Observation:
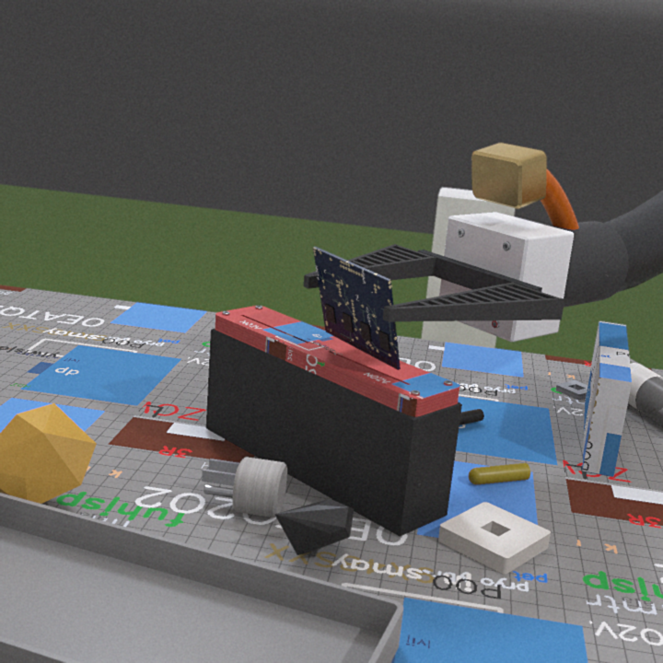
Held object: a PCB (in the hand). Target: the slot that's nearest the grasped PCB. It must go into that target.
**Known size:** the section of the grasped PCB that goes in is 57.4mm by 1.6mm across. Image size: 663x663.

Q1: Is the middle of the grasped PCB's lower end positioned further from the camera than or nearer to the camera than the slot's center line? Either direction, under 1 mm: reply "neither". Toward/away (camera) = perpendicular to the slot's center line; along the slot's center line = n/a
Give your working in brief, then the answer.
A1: Bottom at (361, 350), slot at (367, 367)
Gap along the axis ≈ 7.0 mm
Pushed straight in, it lands at (360, 362)
Its miss has a component of 3.9 px further from the camera
Scale that way ≈ 0.64 px/mm
Offset = 3.9 / 0.64 = 6.1 mm
So: Further
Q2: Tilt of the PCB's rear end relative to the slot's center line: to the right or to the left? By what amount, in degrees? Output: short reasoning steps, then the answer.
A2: Bottom at (361, 350)
50 mm back along its center line: (350, 265)
If it were straight, that would be at (370, 256)
The difference has a component of 19.0 px to the left
At about 2.0 px/mm, that's 19.0 / 2.0 = 9.5 mm
Its rear end leans asin(9.5 / 50) = 11° that way, so its bottom points to the right
So: Left, 11 degrees
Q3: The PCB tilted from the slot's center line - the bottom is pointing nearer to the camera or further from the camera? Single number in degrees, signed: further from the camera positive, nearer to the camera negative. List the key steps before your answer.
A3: If it were straight, the PCB would be seen about 71° from end-on
It's seen about 57° from end-on
Its rear end leans 71 - 57 = 14° nearer to the camera, so its bottom points further from the camera
So: 14
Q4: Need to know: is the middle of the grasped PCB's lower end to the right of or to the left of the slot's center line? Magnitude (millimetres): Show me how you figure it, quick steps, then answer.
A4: Bottom at (361, 350), slot at (367, 367)
Gap along the axis ≈ 7.0 mm
Pushed straight in, it lands at (360, 362)
Its miss has a component of 8.0 px to the left
Scale that way ≈ 1.92 px/mm
Offset = 8.0 / 1.92 = 4.2 mm
So: Left, 4.2 mm
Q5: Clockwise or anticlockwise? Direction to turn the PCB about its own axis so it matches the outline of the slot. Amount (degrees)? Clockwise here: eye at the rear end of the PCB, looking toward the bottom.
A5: Anticlockwise, 5 degrees
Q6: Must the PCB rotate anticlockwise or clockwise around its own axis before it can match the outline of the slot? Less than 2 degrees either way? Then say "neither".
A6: Anticlockwise
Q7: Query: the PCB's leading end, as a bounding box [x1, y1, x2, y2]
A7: [326, 331, 399, 370]
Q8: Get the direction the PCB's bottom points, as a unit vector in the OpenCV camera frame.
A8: [0.12, 0.84, 0.52]
